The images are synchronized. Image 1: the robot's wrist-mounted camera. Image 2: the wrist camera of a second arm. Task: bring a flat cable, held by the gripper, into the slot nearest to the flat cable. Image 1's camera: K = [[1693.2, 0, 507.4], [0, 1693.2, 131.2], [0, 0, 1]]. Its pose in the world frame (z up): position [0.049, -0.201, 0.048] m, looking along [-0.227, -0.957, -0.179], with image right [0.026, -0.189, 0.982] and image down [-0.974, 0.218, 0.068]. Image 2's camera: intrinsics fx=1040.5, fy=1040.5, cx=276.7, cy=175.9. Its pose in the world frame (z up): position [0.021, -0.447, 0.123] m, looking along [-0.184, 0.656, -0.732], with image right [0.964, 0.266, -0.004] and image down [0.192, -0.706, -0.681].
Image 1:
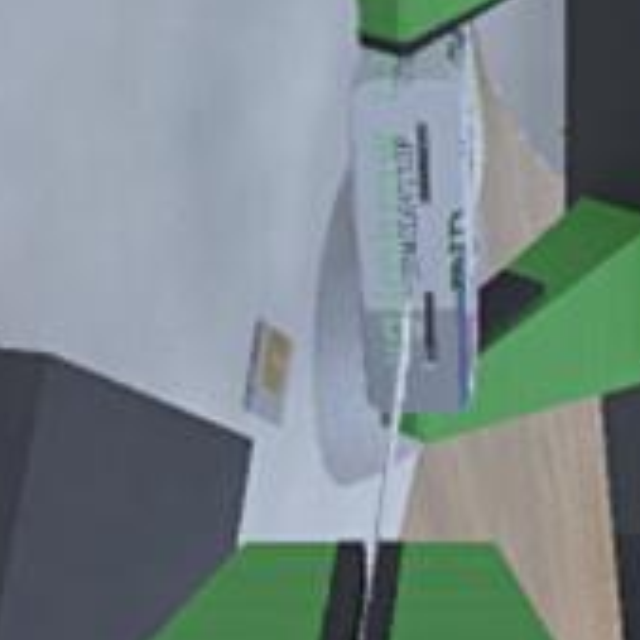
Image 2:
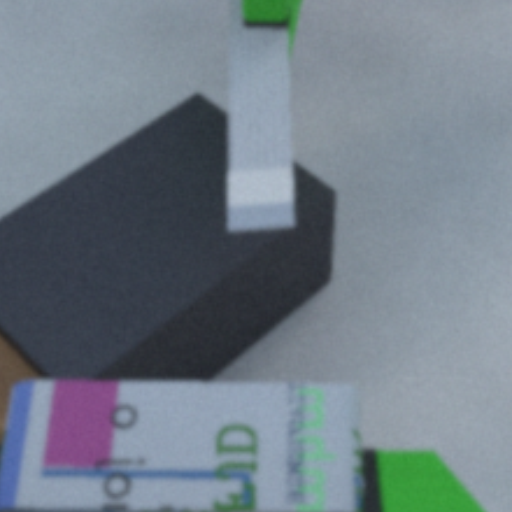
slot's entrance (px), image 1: (422, 164)
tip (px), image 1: (408, 313)
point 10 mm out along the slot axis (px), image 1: (415, 209)
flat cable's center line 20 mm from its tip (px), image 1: (391, 444)
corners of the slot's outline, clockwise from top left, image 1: (415, 124), (425, 124), (428, 203), (418, 203)
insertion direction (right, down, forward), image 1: [0.03, -0.46, 0.89]
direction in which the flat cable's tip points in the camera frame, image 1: [0.03, -0.49, 0.87]
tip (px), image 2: (261, 228)
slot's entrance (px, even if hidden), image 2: (281, 396)
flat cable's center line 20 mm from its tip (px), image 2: (259, 116)
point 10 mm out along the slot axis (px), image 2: (282, 325)
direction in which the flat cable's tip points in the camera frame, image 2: [0.02, 0.83, -0.55]
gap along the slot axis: 0.0249 m
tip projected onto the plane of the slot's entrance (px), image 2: (256, 395)
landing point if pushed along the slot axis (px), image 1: (425, 190)

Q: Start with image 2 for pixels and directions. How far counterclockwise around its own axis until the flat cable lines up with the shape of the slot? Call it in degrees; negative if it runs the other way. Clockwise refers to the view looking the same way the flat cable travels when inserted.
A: 6

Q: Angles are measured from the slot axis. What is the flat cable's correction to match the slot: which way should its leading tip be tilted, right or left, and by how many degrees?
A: Left, 2 degrees

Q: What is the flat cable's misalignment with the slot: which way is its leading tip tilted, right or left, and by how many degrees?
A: Right, 2 degrees

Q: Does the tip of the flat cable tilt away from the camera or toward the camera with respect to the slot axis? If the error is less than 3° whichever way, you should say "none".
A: none

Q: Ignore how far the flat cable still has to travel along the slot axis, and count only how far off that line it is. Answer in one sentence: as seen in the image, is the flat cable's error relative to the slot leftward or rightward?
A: Its error is leftward.

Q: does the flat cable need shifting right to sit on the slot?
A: yes

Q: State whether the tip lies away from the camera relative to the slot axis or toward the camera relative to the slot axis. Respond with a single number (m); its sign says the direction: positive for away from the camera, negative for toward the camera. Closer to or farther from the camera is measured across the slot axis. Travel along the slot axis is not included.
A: -0.0002

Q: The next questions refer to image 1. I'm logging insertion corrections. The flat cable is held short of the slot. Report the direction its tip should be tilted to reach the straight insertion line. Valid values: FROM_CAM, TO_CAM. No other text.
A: FROM_CAM

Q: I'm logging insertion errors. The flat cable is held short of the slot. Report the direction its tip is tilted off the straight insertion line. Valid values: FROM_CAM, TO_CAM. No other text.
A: TO_CAM

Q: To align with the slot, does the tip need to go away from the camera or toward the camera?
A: toward
